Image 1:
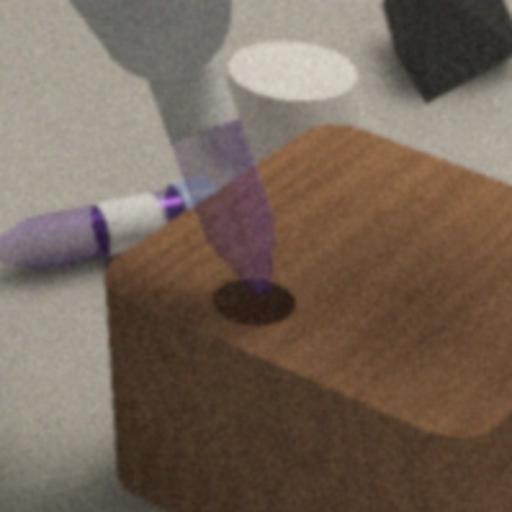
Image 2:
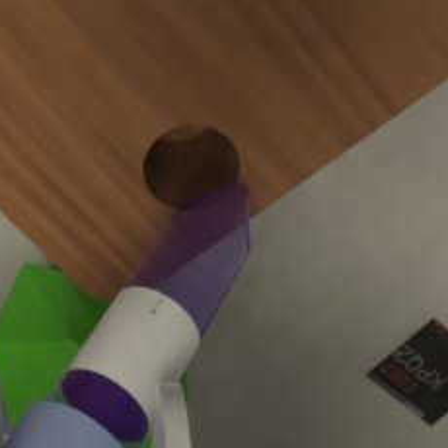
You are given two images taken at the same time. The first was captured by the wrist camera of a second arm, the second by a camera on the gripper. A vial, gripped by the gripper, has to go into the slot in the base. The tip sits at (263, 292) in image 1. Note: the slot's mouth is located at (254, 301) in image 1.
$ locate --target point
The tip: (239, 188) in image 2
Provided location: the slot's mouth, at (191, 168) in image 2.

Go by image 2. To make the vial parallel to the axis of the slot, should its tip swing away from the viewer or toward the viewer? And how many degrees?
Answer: Away, 6 degrees
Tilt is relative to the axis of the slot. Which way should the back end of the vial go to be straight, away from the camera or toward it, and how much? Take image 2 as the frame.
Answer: Toward the camera, 6 degrees.
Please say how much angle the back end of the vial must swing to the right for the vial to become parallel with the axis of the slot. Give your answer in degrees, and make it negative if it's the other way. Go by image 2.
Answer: +34
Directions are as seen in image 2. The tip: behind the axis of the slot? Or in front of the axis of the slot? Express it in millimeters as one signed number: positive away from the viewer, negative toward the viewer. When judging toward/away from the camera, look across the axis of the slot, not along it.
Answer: +1.9
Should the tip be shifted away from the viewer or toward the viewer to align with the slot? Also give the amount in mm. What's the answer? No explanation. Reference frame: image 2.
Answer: Toward, 1.9 mm
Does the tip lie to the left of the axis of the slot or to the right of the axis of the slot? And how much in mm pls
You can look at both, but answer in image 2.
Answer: Right, 5.5 mm
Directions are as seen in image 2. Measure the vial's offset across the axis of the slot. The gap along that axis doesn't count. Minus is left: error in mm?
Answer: 5.5 mm
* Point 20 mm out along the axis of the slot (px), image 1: (257, 187)
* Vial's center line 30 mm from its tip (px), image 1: (192, 95)
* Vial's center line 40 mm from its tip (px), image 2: (92, 425)
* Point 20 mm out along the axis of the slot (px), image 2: (210, 246)
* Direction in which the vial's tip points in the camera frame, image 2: [0.50, -0.53, 0.68]
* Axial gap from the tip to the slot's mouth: 5.4 mm
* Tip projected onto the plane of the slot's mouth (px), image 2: (233, 169)
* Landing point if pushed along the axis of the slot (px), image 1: (262, 322)
